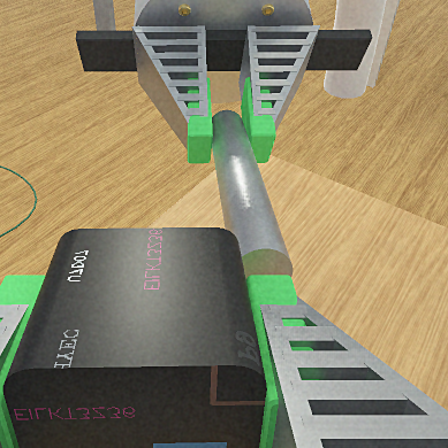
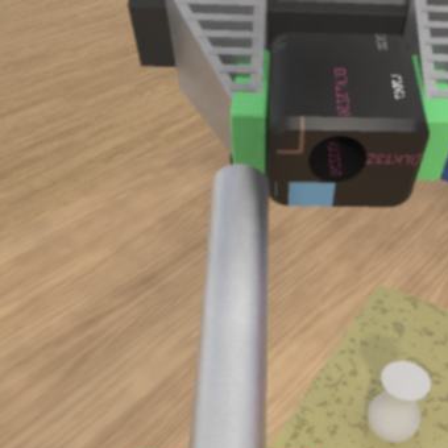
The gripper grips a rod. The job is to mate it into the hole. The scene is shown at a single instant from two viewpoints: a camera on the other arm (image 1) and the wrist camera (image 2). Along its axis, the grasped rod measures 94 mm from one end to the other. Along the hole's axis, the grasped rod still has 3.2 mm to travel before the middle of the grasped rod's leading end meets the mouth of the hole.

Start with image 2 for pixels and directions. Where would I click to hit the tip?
(241, 186)

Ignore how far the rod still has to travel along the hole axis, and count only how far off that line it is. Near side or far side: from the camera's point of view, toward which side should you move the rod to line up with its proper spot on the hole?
Near side

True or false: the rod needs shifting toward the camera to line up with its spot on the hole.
True

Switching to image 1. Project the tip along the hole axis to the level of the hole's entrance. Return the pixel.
(265, 281)

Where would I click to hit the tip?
(262, 272)

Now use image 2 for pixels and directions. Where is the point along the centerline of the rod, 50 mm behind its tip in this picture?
(232, 360)

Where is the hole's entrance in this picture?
(337, 160)

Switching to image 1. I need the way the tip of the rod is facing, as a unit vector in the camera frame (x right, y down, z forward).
[0.02, 0.48, -0.88]

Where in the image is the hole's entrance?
(160, 262)

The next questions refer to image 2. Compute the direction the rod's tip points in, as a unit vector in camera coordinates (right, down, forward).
[-0.01, -0.85, 0.52]

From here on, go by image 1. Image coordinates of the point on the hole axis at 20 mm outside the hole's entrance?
(162, 214)

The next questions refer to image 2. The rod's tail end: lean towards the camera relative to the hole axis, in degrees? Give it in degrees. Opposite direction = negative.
0

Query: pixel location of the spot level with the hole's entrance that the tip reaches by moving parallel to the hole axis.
(241, 177)

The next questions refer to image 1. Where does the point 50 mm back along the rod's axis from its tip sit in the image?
(238, 175)

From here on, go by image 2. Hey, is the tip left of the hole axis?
yes
